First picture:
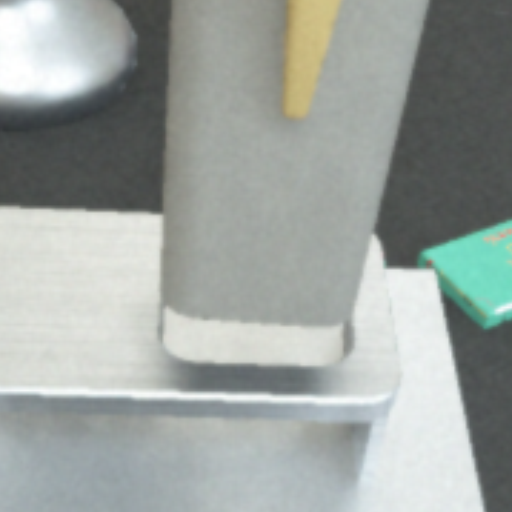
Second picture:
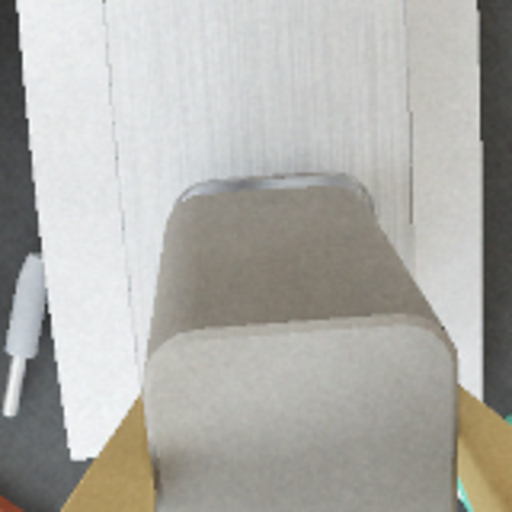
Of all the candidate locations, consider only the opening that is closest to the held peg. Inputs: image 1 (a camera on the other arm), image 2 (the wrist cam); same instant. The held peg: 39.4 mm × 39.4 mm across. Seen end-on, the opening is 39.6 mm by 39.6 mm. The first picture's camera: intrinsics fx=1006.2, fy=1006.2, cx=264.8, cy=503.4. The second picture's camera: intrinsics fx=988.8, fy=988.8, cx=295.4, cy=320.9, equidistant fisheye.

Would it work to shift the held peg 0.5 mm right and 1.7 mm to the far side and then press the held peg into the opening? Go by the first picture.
Not yet. Tilt the held peg's rear end 3° left, pivoting on its tip. Then make that move, and slide it straight in.
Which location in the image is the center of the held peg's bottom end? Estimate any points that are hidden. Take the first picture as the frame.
[256, 263]
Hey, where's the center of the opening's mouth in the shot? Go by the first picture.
[256, 297]
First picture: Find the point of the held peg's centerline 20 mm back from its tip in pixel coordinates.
[267, 180]
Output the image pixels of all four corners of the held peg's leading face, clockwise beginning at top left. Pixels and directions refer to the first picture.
[169, 202], [338, 217], [351, 330], [162, 316]
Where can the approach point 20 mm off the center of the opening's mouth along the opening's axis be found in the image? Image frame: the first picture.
[262, 219]
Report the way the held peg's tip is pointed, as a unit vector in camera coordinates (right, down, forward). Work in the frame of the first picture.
[-0.12, 0.62, 0.77]
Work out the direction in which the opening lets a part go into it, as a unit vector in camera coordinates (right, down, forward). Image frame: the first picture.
[-0.07, 0.62, 0.78]
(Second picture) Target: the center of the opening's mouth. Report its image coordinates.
[276, 275]
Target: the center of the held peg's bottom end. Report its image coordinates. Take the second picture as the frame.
[271, 286]
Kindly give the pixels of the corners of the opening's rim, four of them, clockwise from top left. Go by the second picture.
[171, 187], [368, 173], [374, 358], [188, 373]
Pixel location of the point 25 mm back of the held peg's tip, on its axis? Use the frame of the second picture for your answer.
[280, 333]
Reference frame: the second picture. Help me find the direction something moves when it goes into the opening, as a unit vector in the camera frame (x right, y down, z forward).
[-0.08, -0.31, 0.95]
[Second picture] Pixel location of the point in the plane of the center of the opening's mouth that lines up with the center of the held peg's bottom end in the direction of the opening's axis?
[268, 273]
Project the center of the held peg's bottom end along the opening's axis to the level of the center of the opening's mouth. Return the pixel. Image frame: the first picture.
[253, 302]
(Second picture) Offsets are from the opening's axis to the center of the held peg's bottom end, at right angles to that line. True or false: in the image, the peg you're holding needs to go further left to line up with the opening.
False
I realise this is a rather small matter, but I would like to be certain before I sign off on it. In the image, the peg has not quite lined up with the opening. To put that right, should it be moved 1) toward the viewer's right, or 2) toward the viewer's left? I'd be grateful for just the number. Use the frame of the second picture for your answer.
1
